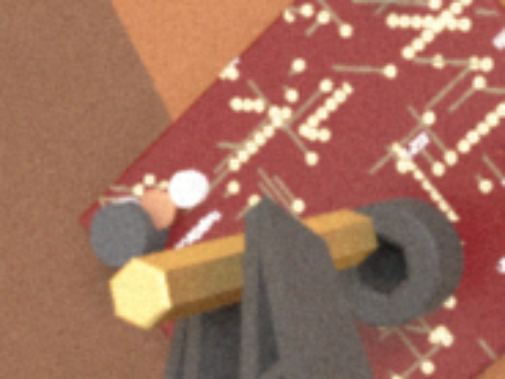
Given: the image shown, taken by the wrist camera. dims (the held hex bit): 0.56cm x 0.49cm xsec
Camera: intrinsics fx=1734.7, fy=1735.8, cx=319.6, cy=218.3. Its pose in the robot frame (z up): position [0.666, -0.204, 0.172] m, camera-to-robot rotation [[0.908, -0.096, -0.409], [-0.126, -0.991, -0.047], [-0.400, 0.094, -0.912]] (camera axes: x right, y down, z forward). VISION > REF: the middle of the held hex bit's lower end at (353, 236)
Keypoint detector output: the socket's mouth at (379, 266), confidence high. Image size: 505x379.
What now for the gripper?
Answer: Shift the held hex bit 4 mm down in the image and 2 mm towards the camera. Then slide it straight in.

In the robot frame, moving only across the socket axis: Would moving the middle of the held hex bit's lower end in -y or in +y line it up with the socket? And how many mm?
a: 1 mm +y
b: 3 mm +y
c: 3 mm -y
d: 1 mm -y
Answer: c

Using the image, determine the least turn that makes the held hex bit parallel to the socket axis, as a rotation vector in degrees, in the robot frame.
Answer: [0, 0, 0]

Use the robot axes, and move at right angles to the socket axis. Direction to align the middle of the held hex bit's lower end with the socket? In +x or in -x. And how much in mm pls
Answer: 2 mm +x

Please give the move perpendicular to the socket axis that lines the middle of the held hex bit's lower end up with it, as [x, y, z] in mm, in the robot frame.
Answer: [2.3, -3.3, 0.0]

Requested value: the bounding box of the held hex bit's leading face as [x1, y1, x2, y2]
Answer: [330, 210, 377, 262]

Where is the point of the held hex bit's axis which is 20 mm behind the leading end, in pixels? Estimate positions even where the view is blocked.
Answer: (269, 259)

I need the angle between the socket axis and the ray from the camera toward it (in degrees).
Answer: 23

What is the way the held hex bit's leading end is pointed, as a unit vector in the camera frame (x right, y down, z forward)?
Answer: [0.40, -0.09, 0.91]

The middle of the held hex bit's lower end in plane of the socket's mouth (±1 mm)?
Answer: yes

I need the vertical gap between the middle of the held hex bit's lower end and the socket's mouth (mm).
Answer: 0

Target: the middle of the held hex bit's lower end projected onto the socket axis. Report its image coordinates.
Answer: (378, 266)

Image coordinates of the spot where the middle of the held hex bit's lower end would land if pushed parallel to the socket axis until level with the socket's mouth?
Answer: (354, 236)
